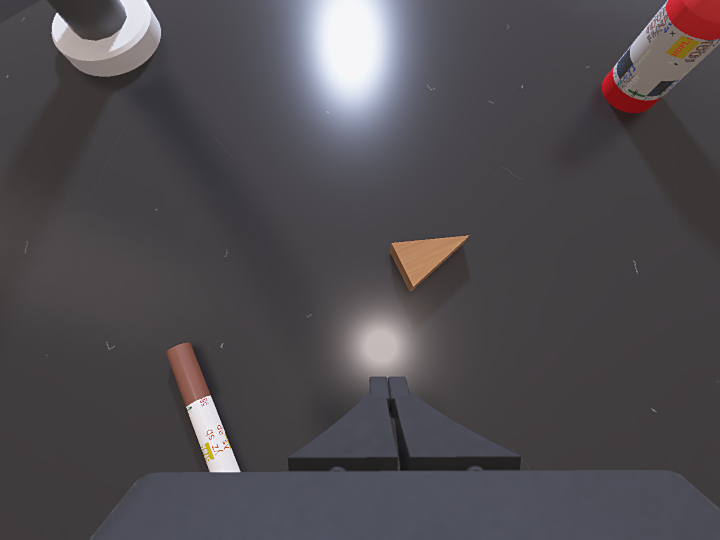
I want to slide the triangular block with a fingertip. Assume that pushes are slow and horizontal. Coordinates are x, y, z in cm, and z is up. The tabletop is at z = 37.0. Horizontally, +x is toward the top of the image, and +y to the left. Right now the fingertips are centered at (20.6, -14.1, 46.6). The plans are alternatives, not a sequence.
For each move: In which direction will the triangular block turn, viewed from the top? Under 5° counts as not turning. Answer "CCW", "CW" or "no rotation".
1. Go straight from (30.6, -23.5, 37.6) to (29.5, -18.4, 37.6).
CCW
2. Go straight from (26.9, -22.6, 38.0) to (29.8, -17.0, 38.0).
CCW
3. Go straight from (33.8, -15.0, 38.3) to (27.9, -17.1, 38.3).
CCW
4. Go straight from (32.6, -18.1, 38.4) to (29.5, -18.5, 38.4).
CW
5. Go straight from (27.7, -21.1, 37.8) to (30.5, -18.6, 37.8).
CCW
